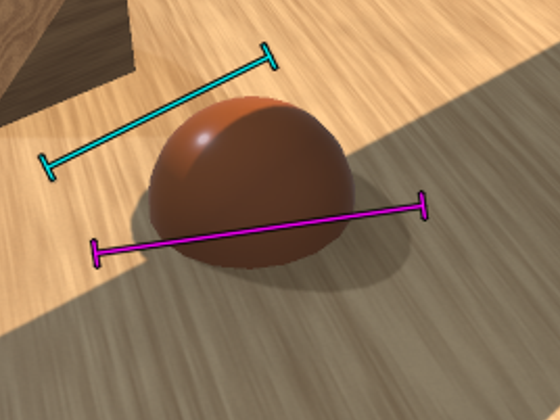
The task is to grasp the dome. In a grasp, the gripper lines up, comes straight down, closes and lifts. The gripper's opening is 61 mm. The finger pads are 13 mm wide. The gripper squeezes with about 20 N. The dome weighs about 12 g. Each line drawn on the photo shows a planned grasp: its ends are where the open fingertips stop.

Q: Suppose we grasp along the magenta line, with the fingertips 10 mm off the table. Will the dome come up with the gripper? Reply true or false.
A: false
